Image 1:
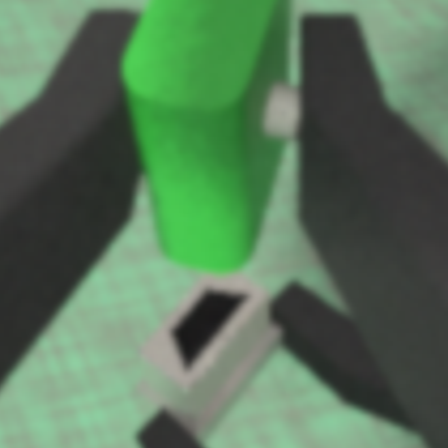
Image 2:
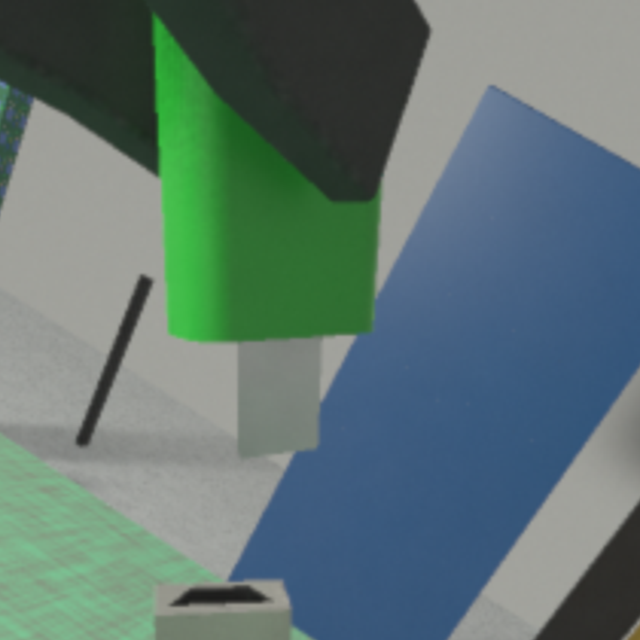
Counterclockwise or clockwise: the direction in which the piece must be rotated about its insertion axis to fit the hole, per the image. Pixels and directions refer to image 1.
clockwise
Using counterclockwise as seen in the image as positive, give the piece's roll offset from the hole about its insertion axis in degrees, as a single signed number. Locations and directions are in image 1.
22.8
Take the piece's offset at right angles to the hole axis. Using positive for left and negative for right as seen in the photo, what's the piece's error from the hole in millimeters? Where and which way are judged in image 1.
-5 mm
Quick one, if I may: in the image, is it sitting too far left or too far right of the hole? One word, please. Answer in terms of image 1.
right
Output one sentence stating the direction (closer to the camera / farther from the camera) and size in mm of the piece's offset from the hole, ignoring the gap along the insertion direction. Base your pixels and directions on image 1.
The piece is 5 mm farther from the camera.
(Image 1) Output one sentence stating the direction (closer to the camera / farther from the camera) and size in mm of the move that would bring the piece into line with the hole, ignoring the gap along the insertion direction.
Move it 5 mm closer to the camera.
